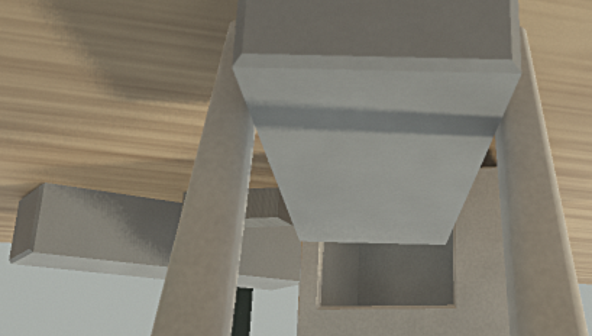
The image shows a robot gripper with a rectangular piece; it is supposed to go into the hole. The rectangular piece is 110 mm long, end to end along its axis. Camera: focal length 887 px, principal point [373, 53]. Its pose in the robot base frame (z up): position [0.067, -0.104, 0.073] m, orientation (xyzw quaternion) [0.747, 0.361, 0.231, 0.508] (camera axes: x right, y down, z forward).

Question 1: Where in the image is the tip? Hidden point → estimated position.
[373, 191]

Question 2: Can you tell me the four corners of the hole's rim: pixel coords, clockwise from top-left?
[324, 203], [451, 197], [452, 304], [319, 306]

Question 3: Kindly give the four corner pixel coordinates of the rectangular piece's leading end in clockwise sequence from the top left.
[310, 144], [439, 147], [439, 240], [305, 237]

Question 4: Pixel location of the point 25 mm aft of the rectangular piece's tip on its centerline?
[374, 163]

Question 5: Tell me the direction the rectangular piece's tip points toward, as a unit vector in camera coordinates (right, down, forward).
[0.00, 0.38, 0.92]

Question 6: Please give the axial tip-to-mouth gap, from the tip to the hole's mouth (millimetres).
45.4 mm

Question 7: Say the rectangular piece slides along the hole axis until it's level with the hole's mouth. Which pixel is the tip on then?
[418, 229]

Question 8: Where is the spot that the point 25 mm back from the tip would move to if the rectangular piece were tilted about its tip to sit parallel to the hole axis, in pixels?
[340, 163]

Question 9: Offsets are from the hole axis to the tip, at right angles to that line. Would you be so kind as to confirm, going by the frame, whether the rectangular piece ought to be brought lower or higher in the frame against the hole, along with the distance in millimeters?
Lower, 5.8 mm

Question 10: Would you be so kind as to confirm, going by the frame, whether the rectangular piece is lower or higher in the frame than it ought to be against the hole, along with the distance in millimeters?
Higher, 5.8 mm

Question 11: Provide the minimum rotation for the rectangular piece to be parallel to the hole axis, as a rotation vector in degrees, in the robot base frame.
[0, 0, 16]

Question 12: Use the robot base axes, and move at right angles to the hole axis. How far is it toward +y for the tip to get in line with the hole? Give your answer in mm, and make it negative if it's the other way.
-8.6

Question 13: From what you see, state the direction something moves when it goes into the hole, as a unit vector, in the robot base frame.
[0.92, -0.40, 0.00]

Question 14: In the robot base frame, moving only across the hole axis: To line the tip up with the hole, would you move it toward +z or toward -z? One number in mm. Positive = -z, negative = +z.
-6.0

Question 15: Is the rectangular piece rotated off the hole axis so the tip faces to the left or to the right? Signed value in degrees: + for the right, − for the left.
-16

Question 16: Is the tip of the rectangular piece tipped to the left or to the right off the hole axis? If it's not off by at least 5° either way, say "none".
Left

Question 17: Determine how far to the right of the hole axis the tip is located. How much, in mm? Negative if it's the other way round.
9.5

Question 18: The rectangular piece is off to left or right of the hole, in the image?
Right
